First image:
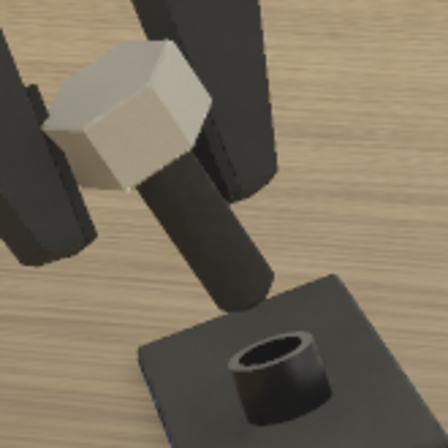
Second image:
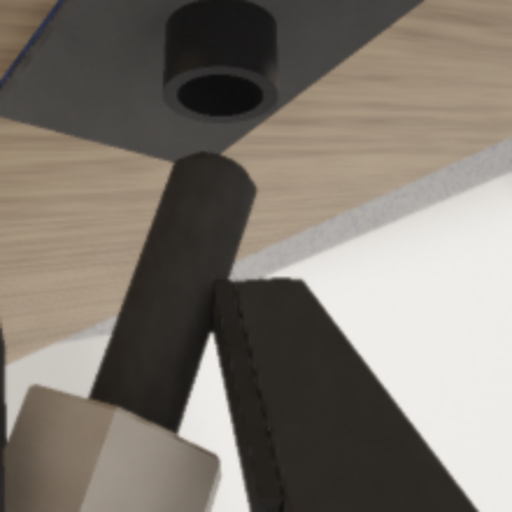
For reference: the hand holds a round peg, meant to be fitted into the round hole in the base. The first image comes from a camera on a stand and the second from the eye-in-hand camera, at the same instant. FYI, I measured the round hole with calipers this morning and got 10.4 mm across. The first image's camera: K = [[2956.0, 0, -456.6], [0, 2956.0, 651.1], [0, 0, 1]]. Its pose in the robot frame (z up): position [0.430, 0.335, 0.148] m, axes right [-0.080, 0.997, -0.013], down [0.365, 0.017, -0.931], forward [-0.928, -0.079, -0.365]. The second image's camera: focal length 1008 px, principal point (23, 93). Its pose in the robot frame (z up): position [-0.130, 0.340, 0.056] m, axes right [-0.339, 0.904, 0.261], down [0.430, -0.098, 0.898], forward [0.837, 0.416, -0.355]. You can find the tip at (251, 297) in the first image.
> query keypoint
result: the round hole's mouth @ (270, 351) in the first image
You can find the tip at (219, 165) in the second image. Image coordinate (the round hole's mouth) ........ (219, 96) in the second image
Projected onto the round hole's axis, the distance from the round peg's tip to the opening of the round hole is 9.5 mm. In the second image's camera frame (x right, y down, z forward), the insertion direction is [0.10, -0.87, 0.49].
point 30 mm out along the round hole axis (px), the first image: (209, 179)
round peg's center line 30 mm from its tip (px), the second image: (133, 412)
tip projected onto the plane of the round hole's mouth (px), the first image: (270, 351)
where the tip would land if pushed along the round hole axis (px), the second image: (219, 96)
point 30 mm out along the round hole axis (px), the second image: (217, 338)
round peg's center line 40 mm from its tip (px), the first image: (119, 105)

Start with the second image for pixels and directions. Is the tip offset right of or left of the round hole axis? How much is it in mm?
0.0 mm

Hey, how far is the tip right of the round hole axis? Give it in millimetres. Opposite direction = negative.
0.0

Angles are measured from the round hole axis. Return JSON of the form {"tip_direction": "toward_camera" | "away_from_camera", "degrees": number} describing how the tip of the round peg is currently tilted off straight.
{"tip_direction": "toward_camera", "degrees": 3}

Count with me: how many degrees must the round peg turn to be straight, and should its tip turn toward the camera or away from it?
3 degrees, away from the camera.

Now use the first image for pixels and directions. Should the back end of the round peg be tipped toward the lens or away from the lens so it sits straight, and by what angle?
Away from the lens, 11°

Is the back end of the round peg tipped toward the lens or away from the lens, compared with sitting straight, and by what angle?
Toward the lens, 11°
